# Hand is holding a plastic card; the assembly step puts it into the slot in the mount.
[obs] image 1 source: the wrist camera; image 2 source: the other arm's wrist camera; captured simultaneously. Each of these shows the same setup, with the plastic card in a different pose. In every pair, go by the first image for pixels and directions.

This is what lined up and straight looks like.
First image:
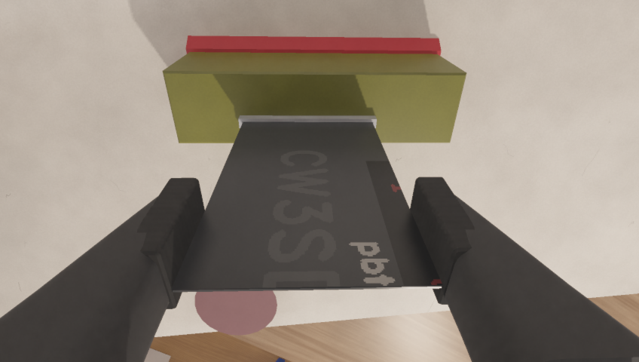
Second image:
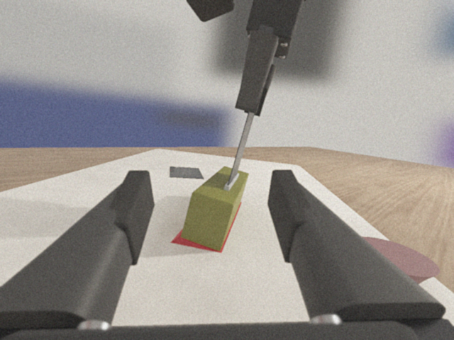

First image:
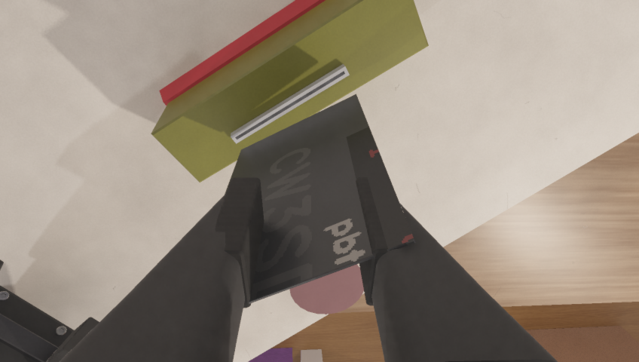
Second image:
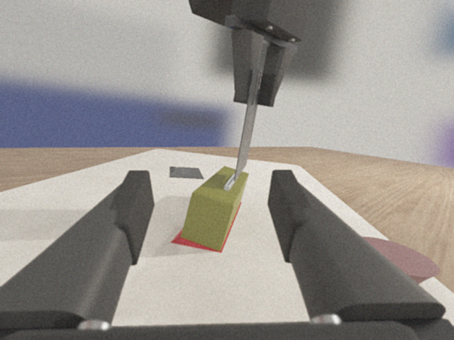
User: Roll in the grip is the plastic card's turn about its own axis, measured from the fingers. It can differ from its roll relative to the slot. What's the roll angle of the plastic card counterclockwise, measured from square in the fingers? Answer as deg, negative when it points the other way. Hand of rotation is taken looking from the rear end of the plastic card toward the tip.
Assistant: +27

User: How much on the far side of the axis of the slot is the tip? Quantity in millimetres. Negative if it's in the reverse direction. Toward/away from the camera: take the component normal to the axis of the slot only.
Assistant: +5.0

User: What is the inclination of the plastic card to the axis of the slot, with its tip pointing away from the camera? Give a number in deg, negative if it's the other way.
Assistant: +3
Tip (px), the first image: (296, 123)
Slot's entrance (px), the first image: (288, 106)

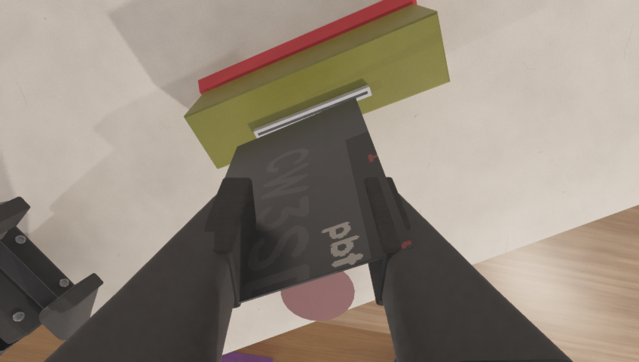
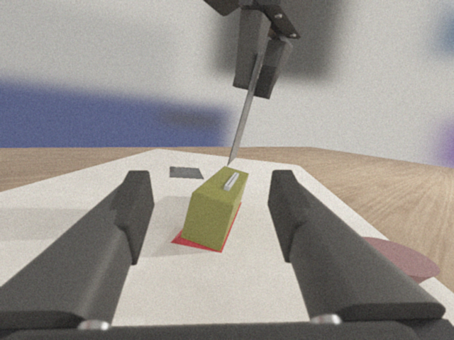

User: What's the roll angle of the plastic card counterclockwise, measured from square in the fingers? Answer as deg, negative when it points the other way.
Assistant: +23

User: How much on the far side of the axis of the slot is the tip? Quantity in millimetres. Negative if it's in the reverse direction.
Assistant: -1.7

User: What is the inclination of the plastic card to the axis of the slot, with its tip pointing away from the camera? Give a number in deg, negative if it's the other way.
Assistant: 0
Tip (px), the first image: (294, 123)
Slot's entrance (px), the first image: (311, 114)

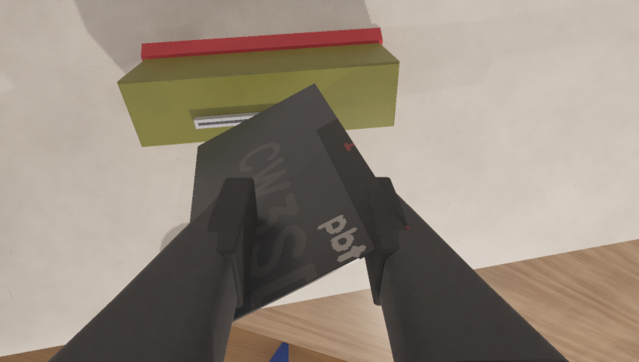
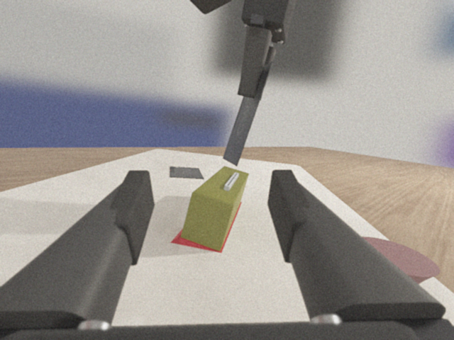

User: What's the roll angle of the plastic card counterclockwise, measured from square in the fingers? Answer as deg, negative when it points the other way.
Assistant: +25

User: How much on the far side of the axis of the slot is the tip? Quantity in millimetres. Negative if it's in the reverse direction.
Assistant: -7.4

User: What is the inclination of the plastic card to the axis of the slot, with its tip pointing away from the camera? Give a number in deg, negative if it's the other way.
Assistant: 0
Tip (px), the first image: (255, 115)
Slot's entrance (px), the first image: (259, 119)

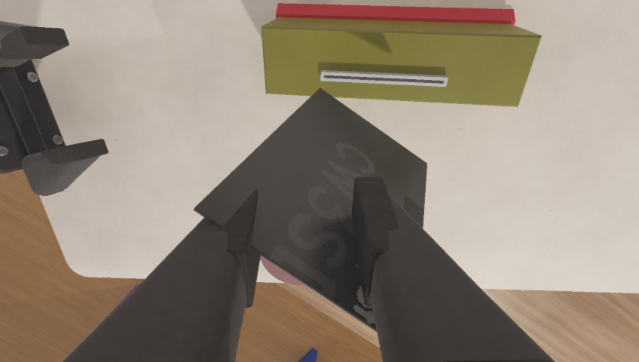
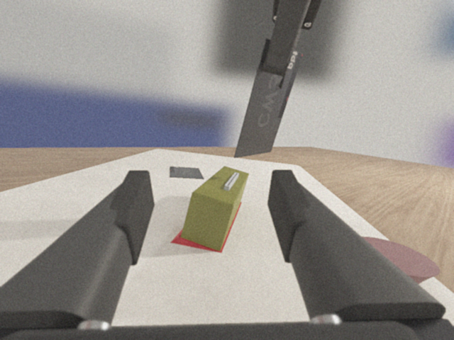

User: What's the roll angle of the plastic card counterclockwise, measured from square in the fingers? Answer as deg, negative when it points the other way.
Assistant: -30

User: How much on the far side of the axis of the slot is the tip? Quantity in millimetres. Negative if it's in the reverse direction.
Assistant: +11.4

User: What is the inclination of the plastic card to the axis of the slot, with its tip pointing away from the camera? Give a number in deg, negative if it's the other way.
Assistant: +2
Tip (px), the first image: (373, 126)
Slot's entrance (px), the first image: (382, 79)

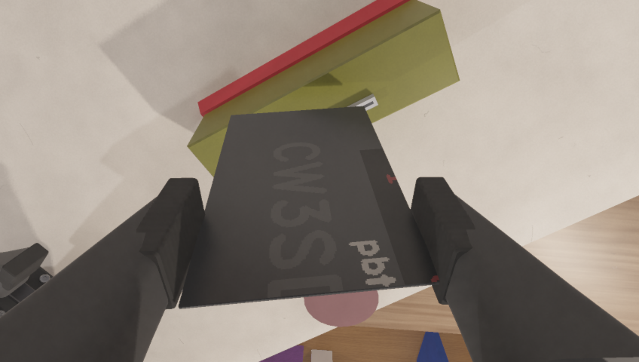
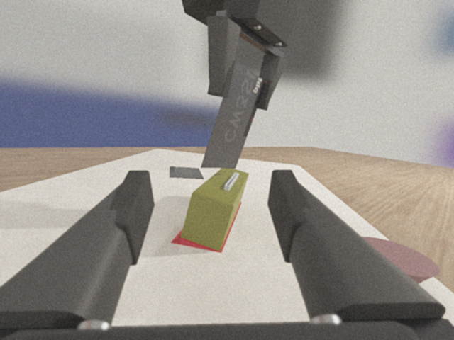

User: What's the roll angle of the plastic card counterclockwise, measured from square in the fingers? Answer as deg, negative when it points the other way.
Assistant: +3

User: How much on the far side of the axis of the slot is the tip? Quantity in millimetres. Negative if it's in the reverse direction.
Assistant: -12.0

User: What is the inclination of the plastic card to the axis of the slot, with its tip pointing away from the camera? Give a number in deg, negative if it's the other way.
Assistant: -3
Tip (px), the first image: (298, 111)
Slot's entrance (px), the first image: (316, 130)
